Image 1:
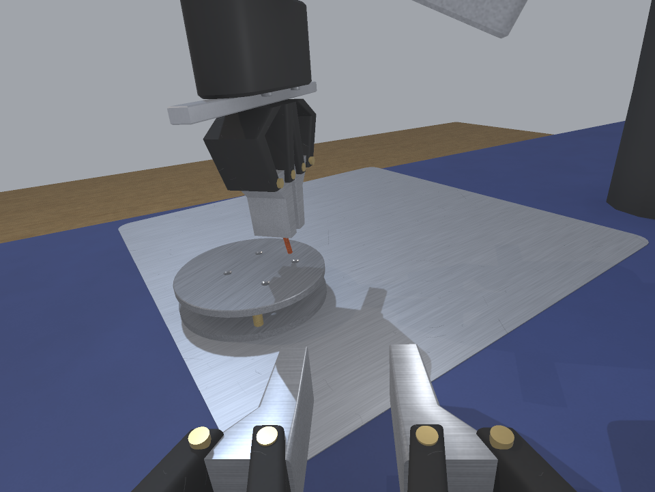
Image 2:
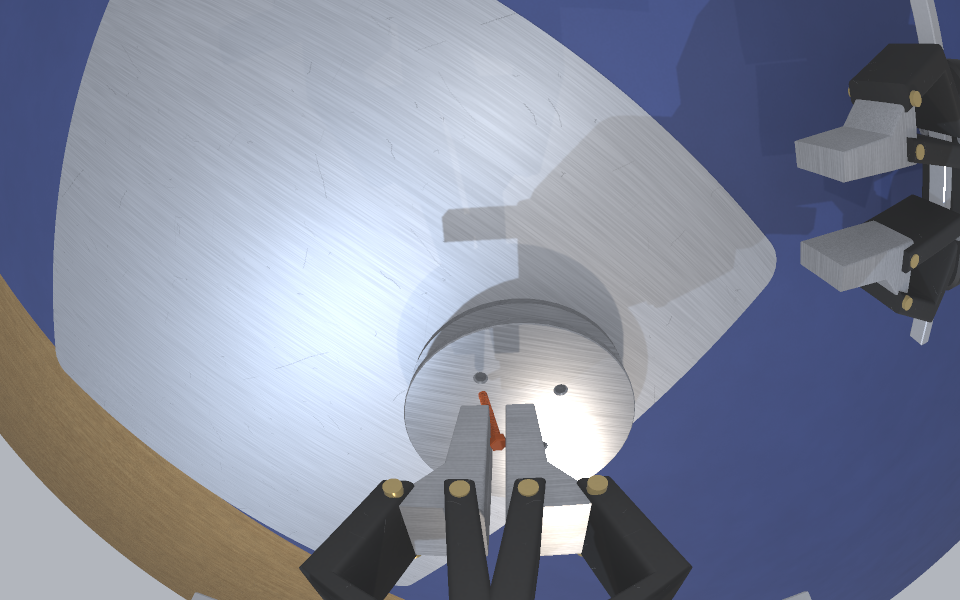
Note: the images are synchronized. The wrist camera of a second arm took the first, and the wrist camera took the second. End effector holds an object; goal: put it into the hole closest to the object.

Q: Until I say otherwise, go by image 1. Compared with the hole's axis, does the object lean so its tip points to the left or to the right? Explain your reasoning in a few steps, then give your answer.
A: Tip at (290, 252)
10 mm back along its center line: (285, 238)
If it were straight, that would be at (288, 236)
The difference has a component of 2.8 px to the left
At about 1.77 px/mm, that's 2.8 / 1.77 = 1.6 mm
Its tail end leans asin(1.6 / 10) = 9° that way, so its tip points to the right
Answer: Right
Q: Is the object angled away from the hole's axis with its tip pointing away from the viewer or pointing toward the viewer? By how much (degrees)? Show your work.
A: If it were straight, the object would be seen about 65° from end-on
It's seen about 54° from end-on
Its tail end leans 65 - 54 = 11° toward the viewer, so its tip points away from the viewer
Answer: Away, 11 degrees
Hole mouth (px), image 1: (295, 261)
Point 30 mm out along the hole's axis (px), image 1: (290, 213)
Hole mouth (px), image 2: (480, 378)
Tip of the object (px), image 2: (482, 394)
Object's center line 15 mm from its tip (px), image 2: (492, 425)
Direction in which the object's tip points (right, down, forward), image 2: [-0.19, -0.46, 0.87]
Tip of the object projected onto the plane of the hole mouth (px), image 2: (483, 383)
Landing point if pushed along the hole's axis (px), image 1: (291, 261)
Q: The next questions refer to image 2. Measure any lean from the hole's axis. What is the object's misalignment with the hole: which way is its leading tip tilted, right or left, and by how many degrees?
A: Left, 14 degrees
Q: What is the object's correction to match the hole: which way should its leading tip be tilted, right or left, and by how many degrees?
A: Right, 14 degrees
